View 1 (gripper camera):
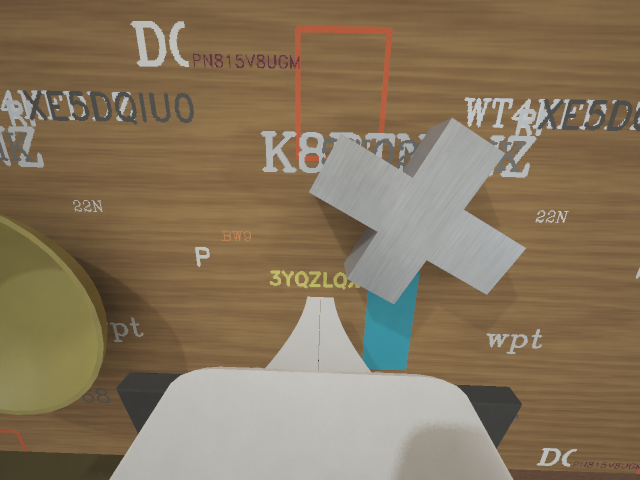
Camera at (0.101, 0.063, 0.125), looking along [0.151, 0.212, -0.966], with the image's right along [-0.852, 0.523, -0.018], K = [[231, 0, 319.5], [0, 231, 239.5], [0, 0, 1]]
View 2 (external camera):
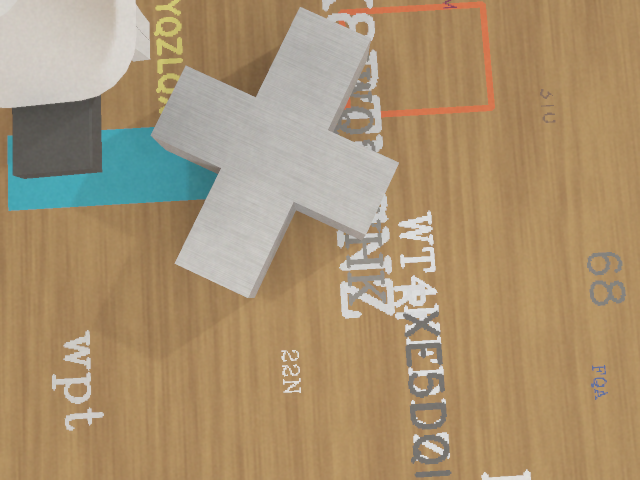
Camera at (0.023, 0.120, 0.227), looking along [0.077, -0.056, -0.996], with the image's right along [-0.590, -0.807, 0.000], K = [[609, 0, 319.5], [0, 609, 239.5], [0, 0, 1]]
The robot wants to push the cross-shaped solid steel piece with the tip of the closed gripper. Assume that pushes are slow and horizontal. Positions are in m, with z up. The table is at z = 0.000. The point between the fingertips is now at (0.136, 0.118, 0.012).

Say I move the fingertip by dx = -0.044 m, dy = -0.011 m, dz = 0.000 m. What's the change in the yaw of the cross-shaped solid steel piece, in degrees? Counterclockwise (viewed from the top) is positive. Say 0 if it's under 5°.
0

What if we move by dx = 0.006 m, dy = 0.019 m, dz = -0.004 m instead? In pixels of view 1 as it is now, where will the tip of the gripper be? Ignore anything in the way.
(329, 327)

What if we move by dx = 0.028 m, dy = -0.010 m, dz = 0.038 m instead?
(244, 363)

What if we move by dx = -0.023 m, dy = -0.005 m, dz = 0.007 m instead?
(354, 277)

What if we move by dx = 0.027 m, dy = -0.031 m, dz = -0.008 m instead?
(250, 274)
